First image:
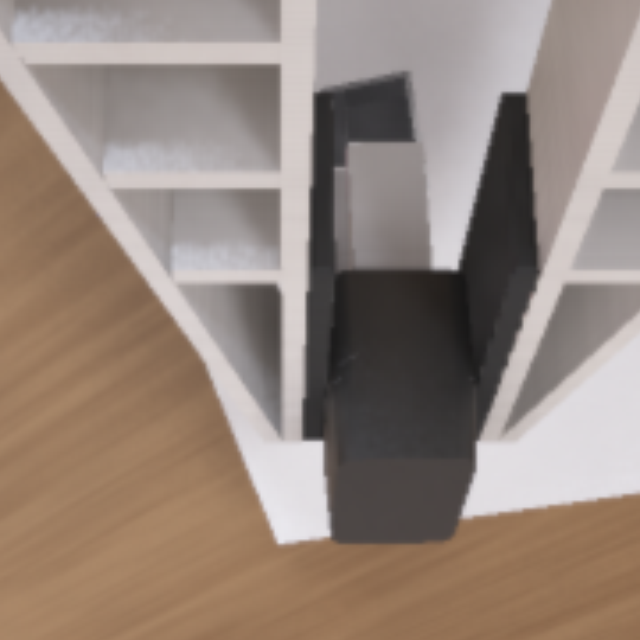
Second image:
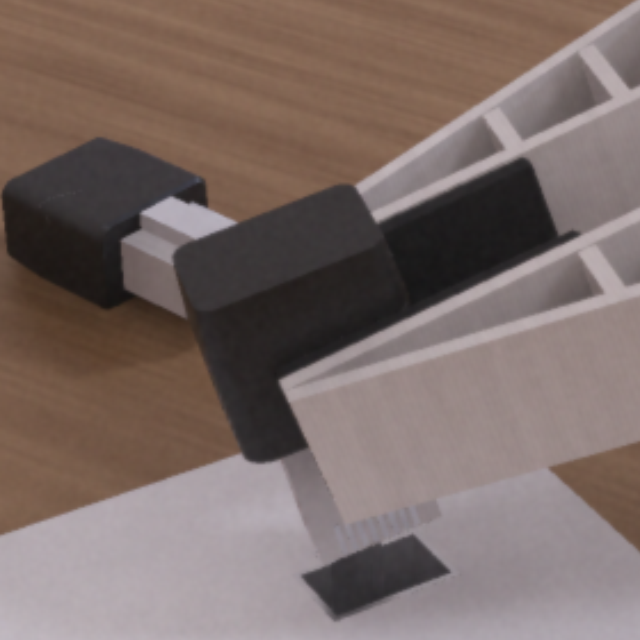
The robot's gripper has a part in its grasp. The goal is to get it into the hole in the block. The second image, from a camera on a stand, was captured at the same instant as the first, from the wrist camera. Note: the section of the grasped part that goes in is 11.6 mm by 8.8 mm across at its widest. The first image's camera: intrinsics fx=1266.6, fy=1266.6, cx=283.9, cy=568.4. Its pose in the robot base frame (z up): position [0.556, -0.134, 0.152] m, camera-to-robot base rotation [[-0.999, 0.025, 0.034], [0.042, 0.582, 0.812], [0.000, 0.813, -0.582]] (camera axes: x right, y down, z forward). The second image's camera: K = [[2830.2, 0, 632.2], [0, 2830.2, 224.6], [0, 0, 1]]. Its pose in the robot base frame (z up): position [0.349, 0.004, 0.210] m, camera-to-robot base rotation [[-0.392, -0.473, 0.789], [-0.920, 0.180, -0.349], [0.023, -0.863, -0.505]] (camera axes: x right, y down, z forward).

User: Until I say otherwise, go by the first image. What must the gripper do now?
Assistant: Tilt the part's rear end 14° toward the viewer, pivoting on its tip. Roll it 13° anticlockwise, as seen from its rear end. Then guide it straight in.
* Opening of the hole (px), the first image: (376, 140)
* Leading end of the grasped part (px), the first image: (380, 183)
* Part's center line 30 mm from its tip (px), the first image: (398, 479)
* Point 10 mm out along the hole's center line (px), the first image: (381, 209)
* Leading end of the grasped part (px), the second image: (373, 521)
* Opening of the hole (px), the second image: (375, 574)
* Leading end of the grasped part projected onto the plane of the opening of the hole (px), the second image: (374, 575)
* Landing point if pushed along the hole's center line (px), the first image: (377, 142)
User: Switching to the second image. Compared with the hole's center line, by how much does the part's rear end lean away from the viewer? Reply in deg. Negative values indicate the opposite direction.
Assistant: -5
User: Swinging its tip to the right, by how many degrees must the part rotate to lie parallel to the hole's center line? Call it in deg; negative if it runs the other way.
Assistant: -13
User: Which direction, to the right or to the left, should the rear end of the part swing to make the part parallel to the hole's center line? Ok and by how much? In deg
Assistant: Right, 13°
